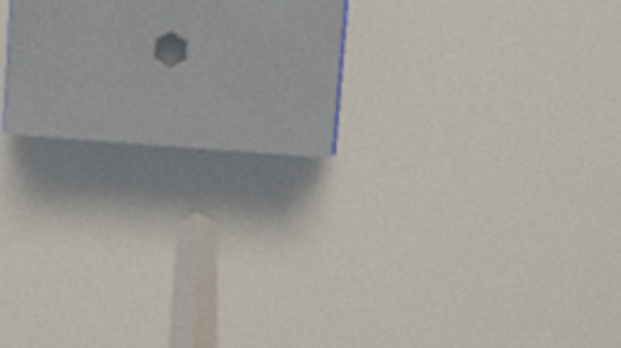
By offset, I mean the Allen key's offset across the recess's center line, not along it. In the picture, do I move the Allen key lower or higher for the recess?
Move it higher in the picture.
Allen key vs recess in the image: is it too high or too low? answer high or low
low
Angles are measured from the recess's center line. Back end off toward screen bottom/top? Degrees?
Toward screen bottom, 8°
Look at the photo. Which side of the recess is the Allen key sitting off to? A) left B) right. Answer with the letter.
B
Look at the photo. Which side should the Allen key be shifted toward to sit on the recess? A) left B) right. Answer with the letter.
A
